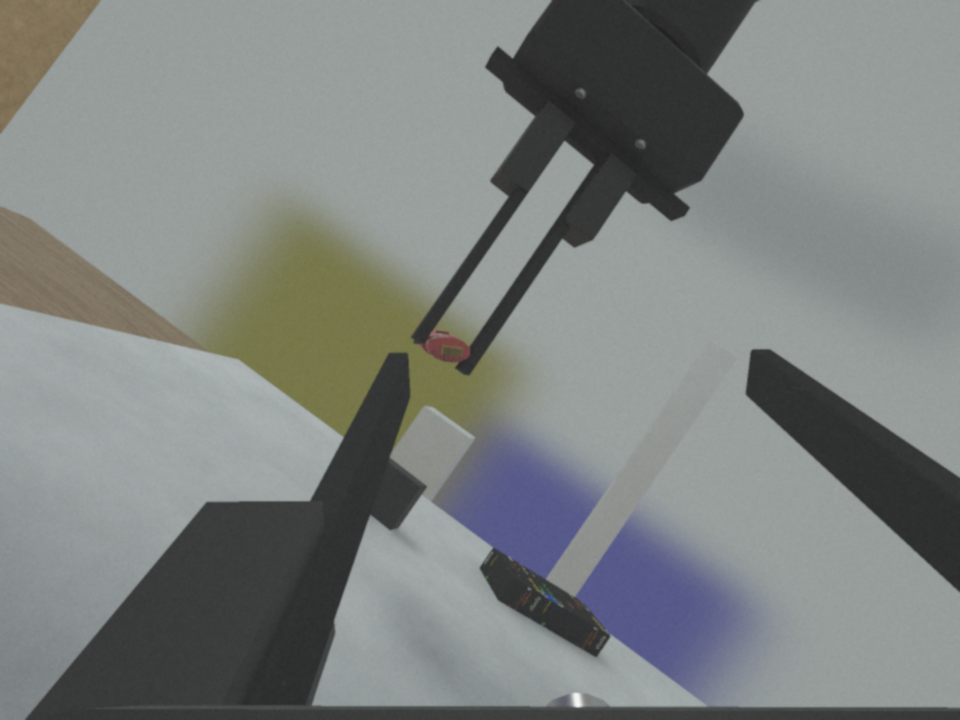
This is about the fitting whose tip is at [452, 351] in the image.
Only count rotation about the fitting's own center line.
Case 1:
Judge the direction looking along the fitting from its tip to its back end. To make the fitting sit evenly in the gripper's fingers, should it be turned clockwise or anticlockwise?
clockwise
